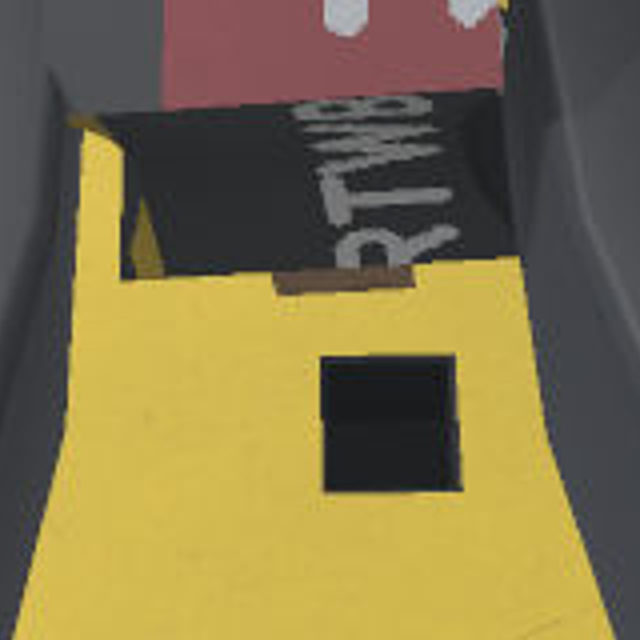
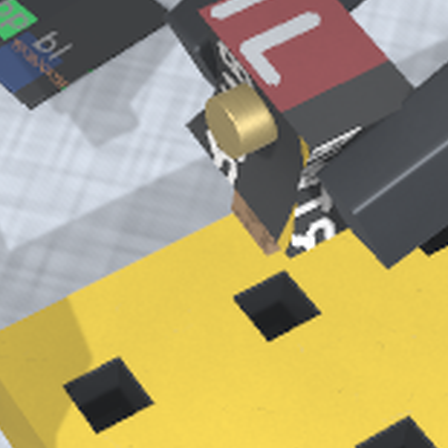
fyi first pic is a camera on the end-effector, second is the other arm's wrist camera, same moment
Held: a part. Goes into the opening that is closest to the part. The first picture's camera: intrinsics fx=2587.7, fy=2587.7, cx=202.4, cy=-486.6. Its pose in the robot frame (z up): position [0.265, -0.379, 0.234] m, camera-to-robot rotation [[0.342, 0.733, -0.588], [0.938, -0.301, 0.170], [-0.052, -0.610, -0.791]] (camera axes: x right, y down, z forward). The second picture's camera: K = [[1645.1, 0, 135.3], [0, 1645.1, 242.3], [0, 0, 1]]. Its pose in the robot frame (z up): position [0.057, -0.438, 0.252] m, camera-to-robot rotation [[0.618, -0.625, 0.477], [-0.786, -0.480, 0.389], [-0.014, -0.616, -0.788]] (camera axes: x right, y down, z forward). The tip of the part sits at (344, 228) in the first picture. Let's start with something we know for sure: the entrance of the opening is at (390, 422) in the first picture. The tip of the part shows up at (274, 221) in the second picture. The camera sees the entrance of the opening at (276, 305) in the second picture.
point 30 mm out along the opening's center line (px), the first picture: (392, 286)
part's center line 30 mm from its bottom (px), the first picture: (291, 48)
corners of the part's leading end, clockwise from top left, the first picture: (279, 171), (406, 163), (412, 287), (282, 295)
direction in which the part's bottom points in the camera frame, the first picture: [0.16, 0.60, 0.78]
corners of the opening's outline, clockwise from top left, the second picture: (235, 298), (283, 272), (318, 312), (269, 339)
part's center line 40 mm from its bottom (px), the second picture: (307, 60)
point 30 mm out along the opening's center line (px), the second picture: (286, 194)
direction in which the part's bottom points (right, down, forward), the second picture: [-0.04, 0.54, 0.84]
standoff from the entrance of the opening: 2.97 cm
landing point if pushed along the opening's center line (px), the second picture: (265, 330)
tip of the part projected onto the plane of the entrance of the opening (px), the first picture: (348, 368)

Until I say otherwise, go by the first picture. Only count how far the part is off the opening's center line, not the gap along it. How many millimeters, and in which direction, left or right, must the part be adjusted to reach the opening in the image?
3.4 mm, right

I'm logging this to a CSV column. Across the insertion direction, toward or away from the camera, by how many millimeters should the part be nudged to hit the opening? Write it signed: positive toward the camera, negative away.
4.4

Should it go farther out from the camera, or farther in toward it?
Farther in toward the camera, 4.4 mm.

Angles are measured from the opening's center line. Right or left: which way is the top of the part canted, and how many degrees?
Left, 6 degrees

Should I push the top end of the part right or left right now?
Right
